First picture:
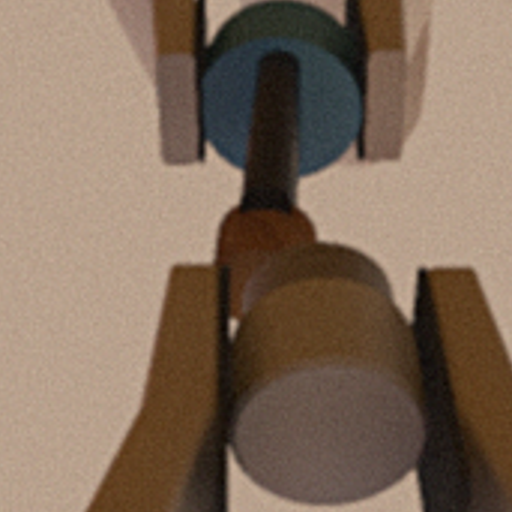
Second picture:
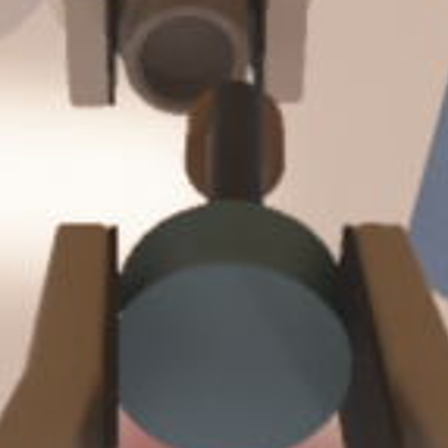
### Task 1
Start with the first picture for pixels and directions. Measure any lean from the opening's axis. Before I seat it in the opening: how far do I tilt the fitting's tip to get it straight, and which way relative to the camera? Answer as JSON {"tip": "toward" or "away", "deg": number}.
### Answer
{"tip": "toward", "deg": 3}
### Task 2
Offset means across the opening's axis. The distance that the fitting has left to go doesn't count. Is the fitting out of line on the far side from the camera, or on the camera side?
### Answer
On the far side from the camera, 5 mm.
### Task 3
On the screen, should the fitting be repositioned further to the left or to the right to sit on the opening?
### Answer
It should be repositioned further to the right.
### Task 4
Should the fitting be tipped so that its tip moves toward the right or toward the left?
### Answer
Its tip should move toward the right.
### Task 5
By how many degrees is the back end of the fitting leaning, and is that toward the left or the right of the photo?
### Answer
5°, toward the right.
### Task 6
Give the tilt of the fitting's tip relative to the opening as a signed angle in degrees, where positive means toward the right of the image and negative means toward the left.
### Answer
-5°
